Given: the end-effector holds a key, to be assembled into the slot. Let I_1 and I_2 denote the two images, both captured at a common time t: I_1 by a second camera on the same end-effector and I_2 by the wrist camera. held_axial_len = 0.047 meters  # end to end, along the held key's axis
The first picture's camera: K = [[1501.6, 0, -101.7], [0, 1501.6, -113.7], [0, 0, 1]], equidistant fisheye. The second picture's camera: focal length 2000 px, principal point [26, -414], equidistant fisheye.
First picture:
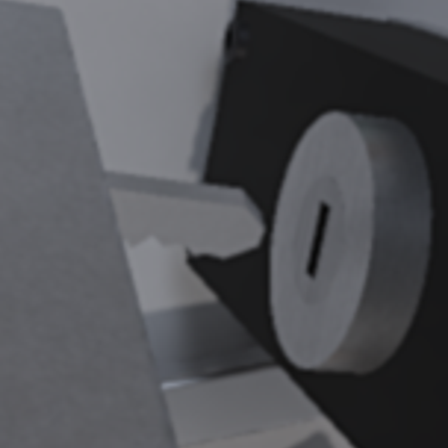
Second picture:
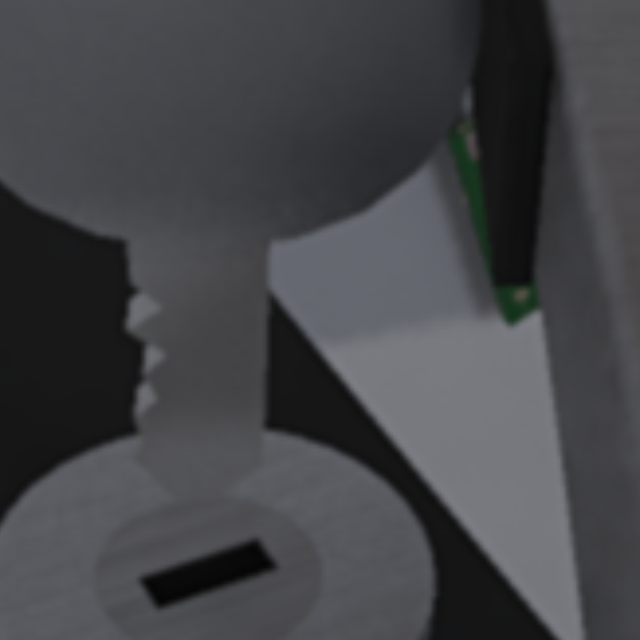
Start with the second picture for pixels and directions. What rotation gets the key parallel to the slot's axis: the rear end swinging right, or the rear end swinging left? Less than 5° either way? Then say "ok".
ok

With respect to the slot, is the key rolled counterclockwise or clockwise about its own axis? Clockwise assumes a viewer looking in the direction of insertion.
Clockwise

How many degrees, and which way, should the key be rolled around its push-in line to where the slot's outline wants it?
28° counterclockwise.

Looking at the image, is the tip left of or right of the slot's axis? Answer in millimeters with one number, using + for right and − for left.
-1

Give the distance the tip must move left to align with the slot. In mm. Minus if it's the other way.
-1

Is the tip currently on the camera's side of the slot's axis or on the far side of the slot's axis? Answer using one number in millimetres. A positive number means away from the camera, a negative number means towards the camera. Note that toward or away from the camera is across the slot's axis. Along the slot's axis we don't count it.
+2

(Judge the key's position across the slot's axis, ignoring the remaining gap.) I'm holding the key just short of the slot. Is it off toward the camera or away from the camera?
It's off away from the camera.
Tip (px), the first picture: [258, 229]
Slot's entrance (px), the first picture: [318, 240]
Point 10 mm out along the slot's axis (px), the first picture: [229, 230]
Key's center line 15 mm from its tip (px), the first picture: [122, 210]
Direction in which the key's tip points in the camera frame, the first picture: [0.98, 0.18, 0.09]
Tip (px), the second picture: [195, 484]
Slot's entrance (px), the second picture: [208, 574]
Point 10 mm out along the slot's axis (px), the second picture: [208, 457]
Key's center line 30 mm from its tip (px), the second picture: [199, 60]
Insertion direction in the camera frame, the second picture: [0.06, 0.95, 0.32]
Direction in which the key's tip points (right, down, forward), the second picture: [0.04, 0.95, 0.31]
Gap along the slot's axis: 6 mm
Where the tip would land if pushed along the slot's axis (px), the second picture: [196, 554]
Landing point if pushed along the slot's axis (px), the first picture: [312, 234]

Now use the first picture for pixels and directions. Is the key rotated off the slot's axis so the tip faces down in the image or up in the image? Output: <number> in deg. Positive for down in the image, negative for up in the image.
+1

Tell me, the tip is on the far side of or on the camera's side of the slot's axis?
Far side

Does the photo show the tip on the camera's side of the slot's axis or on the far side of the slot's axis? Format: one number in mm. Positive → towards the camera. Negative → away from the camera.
-2
